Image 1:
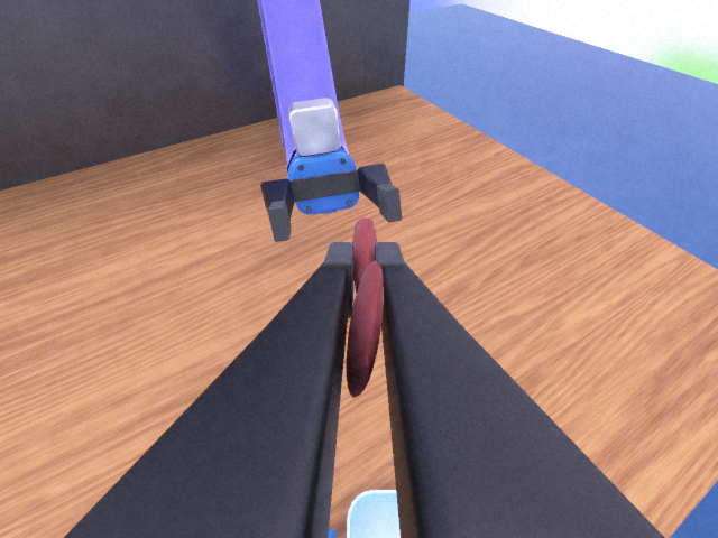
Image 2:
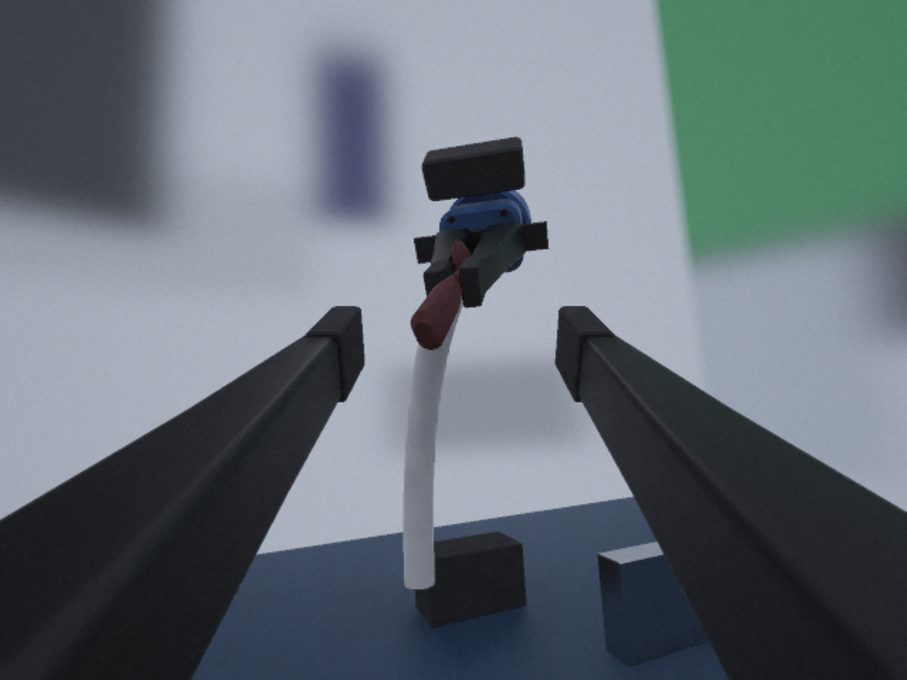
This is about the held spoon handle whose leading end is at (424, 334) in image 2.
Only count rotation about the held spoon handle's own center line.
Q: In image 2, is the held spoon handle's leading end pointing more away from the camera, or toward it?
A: Toward
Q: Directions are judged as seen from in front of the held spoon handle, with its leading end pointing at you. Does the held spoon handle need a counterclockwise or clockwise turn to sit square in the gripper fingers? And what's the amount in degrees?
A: 13° clockwise
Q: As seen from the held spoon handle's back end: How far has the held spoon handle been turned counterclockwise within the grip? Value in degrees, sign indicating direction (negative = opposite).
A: -13
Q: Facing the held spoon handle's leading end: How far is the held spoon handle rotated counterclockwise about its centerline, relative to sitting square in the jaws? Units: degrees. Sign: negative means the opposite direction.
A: 13
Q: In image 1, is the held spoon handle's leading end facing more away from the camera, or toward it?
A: Away
